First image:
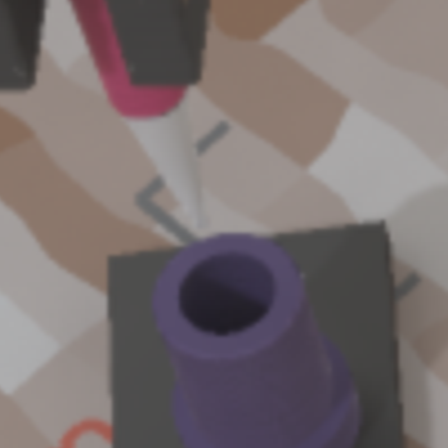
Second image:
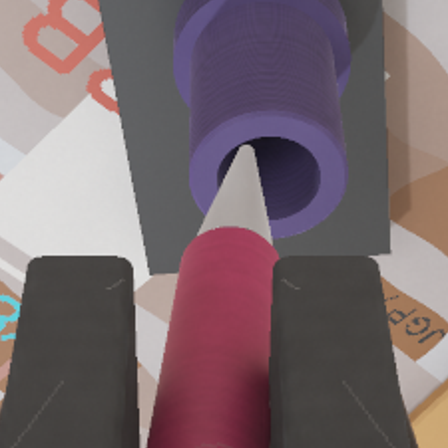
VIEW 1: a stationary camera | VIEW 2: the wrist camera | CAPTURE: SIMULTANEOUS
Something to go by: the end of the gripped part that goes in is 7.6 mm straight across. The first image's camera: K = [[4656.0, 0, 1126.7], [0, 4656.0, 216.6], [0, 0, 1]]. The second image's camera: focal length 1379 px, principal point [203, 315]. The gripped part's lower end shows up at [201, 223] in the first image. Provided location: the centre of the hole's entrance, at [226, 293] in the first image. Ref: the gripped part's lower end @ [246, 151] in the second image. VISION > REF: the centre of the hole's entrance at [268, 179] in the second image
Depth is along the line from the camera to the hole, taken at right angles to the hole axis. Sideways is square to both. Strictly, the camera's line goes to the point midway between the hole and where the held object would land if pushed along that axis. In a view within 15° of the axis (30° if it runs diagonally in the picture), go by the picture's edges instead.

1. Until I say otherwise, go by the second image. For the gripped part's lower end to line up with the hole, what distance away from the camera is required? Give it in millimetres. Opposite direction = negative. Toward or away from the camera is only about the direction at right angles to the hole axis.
+7
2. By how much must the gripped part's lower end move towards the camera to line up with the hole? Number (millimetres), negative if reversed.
-7
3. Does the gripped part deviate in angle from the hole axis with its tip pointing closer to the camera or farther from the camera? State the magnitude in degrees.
9° farther
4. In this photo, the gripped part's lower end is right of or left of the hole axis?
Left
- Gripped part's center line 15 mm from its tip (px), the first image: [166, 133]
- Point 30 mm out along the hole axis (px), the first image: [175, 143]
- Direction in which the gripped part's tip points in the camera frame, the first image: [0.10, 0.65, 0.76]
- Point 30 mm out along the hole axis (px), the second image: [280, 383]
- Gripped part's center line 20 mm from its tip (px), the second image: [232, 257]
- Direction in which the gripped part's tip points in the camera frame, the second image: [0.08, -0.55, 0.83]
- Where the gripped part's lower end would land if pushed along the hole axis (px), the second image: [245, 127]
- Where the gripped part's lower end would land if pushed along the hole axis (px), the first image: [208, 244]
